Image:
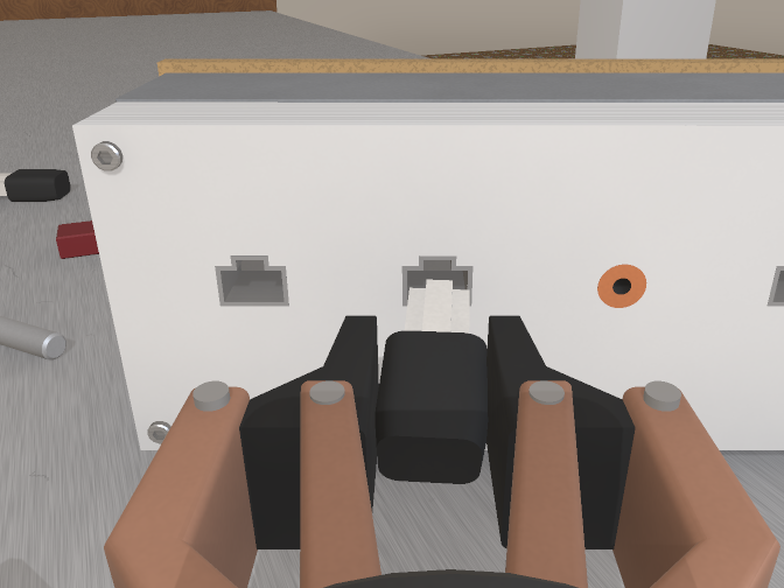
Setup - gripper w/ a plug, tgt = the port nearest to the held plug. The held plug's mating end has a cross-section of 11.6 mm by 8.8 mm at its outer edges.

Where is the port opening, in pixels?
x=437, y=286

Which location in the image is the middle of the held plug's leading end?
x=439, y=301

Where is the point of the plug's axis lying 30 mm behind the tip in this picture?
x=431, y=421

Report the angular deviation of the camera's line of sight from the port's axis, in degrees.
26 degrees

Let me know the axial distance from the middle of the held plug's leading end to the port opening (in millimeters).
3.9 mm

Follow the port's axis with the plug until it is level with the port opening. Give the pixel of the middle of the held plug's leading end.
x=438, y=292

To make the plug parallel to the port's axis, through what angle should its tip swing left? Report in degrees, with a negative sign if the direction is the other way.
5

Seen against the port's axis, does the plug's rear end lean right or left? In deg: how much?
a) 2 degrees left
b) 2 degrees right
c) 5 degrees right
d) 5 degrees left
d

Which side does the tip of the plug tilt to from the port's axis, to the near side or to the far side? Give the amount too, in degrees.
near side, 13 degrees

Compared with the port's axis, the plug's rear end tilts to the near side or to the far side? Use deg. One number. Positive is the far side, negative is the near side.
13

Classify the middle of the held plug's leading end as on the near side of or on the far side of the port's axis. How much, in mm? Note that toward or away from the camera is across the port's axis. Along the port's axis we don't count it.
far side, 1.3 mm

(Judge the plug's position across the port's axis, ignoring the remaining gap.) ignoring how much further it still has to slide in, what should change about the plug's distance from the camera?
make it closer

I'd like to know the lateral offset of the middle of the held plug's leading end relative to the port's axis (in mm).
1.3 mm
